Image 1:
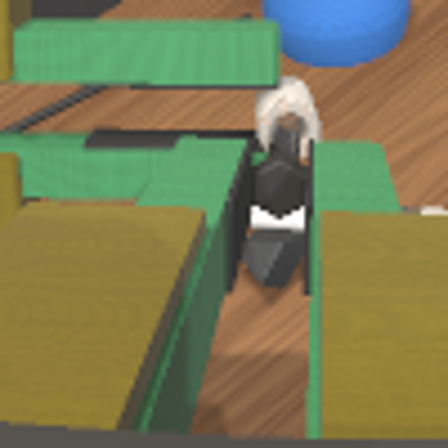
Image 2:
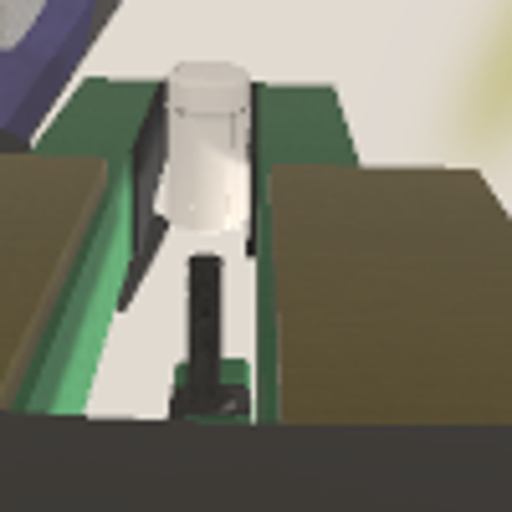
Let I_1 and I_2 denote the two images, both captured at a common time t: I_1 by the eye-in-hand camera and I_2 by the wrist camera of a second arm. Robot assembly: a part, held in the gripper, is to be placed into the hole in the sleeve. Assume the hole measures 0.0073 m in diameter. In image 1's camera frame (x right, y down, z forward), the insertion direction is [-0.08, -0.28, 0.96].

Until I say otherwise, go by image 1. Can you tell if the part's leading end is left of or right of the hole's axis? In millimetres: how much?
Left, 1 mm
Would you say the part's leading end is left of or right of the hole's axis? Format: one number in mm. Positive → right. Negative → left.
-1
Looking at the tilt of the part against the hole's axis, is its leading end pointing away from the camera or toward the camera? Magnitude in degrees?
Away, 1°
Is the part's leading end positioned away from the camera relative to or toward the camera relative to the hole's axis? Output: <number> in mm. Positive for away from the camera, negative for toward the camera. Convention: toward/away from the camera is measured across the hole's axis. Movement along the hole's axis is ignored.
0
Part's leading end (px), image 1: (285, 141)
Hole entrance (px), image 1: (289, 132)
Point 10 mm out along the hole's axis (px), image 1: (292, 146)
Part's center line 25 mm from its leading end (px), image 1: (280, 182)
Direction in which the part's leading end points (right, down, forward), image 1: [0.01, -0.28, 0.96]
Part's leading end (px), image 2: (205, 258)
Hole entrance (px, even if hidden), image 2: (206, 217)
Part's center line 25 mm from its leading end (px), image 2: (203, 401)
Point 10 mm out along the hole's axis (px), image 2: (205, 275)
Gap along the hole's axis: 7 mm
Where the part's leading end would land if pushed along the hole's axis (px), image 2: (206, 220)
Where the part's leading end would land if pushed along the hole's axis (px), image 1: (283, 131)
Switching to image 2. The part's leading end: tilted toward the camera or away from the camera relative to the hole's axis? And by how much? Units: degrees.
Away, 5°
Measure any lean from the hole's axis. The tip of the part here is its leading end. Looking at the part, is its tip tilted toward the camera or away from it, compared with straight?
away
